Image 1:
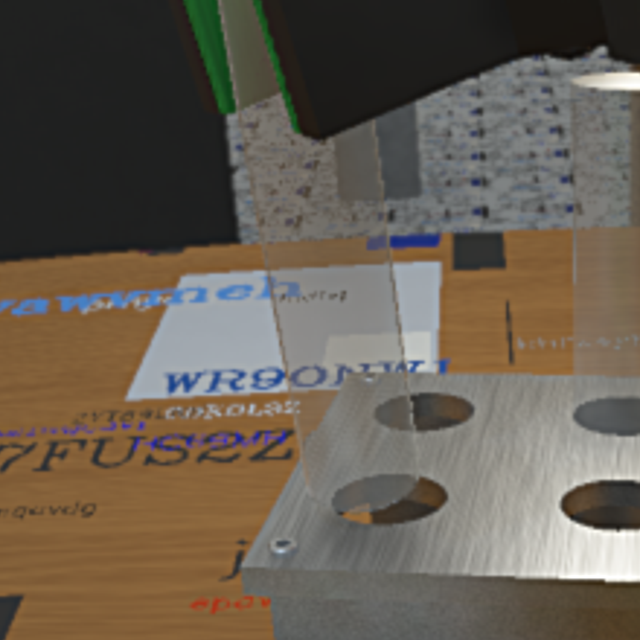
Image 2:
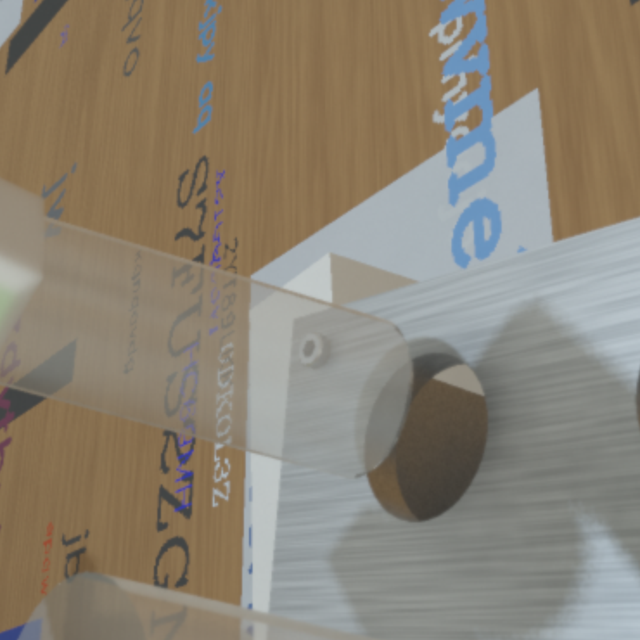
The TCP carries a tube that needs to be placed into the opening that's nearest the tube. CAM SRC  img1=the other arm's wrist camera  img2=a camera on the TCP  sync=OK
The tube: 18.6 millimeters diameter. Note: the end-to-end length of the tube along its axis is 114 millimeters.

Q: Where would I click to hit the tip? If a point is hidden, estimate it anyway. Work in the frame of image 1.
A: (363, 481)
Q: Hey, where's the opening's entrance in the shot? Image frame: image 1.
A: (389, 498)
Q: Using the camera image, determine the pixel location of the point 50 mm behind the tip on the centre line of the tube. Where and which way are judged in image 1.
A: (319, 201)
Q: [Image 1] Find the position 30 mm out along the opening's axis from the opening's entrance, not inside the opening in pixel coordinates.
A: (379, 326)
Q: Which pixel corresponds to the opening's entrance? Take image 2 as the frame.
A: (422, 435)
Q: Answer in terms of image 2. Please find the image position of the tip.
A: (372, 400)
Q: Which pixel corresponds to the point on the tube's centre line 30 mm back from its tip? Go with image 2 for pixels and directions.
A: (130, 331)
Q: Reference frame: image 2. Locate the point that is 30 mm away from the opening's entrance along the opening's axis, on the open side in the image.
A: (206, 365)
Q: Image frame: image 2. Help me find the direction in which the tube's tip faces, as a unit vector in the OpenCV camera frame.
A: [0.93, 0.29, 0.22]
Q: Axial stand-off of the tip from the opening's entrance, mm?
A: 4.6 mm
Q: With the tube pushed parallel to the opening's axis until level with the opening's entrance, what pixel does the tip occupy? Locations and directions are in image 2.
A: (402, 410)
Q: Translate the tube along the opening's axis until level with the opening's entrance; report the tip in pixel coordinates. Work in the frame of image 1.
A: (365, 507)
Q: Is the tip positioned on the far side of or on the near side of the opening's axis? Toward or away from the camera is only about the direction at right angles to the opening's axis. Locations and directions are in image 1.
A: Near side
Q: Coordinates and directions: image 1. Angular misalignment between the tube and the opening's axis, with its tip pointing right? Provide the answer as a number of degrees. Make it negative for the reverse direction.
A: 4
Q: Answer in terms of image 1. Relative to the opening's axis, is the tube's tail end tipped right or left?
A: Left
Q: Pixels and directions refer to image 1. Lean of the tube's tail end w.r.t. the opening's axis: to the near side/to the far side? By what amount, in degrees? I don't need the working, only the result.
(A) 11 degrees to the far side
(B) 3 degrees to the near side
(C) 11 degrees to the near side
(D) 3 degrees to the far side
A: C
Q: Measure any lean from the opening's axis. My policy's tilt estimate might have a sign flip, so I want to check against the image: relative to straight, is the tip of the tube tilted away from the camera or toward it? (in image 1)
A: The tip is tilted away from the camera.
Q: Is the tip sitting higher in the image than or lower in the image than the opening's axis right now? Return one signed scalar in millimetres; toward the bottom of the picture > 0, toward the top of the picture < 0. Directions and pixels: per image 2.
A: -2.1
